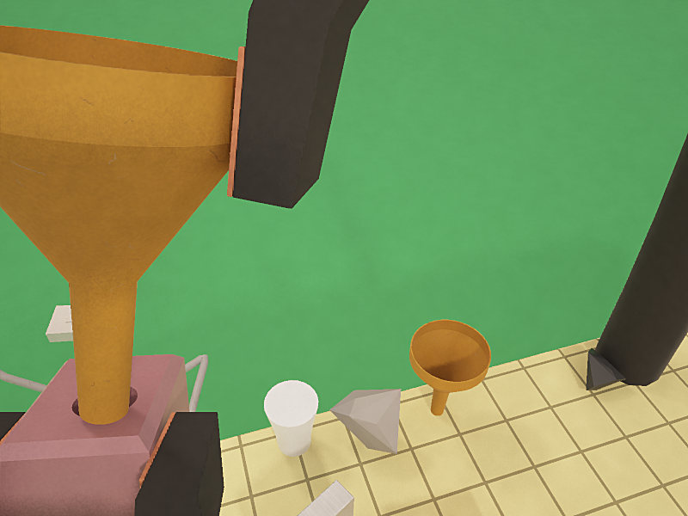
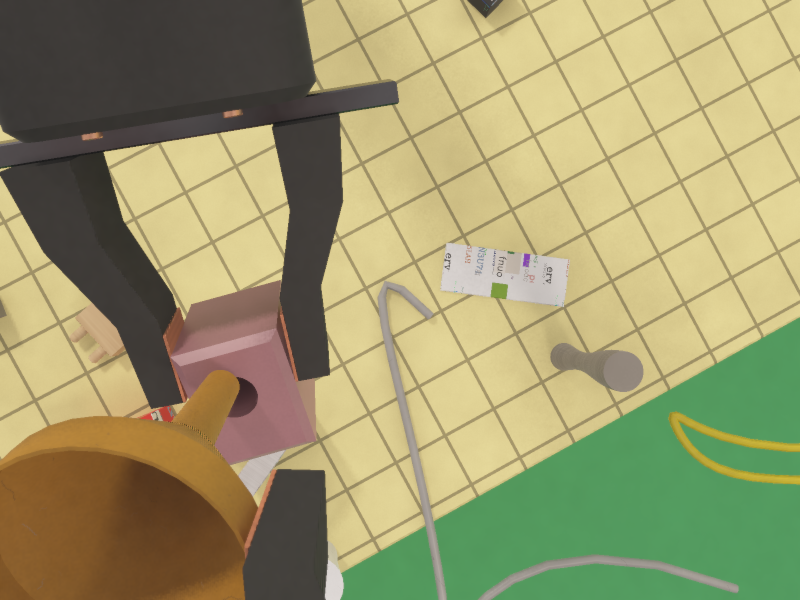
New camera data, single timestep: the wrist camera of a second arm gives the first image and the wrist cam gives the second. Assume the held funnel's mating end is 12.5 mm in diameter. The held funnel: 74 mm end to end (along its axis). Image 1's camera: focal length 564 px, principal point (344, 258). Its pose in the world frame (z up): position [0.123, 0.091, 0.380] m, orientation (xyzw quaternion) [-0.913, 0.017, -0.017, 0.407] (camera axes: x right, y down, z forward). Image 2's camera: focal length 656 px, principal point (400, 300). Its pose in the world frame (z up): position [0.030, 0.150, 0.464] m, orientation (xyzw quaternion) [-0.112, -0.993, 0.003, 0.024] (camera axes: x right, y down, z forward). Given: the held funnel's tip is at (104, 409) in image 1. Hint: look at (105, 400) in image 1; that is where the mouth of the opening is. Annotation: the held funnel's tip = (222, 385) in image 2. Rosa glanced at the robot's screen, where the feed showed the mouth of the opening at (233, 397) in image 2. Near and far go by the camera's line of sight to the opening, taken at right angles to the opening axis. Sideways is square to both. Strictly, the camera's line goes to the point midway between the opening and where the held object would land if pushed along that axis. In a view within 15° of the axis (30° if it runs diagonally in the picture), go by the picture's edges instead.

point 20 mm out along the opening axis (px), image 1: (93, 319)
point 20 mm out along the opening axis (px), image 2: (226, 437)
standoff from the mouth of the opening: 1 mm
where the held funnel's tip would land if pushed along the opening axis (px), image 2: (222, 383)
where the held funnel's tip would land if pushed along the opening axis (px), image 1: (104, 413)

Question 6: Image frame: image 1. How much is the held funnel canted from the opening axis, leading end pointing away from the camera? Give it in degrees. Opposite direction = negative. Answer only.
+8

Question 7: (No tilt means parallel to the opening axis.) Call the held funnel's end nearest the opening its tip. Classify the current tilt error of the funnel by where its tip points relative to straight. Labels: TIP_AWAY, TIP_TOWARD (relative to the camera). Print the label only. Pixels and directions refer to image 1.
TIP_AWAY

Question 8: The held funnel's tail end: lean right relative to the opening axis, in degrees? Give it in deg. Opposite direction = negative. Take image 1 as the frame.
+6

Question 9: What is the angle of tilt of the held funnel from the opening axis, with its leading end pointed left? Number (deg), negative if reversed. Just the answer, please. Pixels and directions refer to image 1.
+6

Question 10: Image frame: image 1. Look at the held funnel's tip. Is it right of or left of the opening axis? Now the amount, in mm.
0 mm

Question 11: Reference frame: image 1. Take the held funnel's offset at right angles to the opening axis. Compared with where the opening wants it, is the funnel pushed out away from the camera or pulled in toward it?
Pulled in

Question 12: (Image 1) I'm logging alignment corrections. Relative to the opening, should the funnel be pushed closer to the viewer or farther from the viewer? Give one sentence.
It should be pushed farther from the viewer.

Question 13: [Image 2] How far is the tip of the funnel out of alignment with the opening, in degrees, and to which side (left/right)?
10 degrees, right

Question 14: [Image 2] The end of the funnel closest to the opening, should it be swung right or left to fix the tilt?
It should be swung left.
